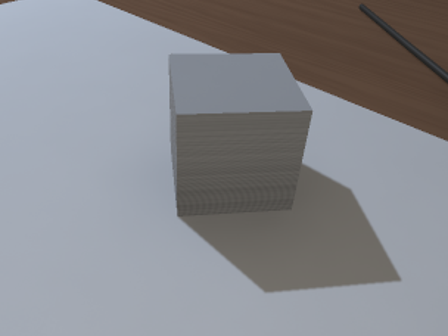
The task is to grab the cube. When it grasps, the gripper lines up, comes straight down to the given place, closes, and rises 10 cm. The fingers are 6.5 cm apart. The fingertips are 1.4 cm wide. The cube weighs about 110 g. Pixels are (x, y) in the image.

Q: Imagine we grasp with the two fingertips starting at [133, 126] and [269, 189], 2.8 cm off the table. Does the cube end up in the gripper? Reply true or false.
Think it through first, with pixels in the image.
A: Way in: clear.
The fingers overlap it by 2.1 cm from their tips.
They meet a corner or a slope.
That's too steep for friction to hold.
Answer: false
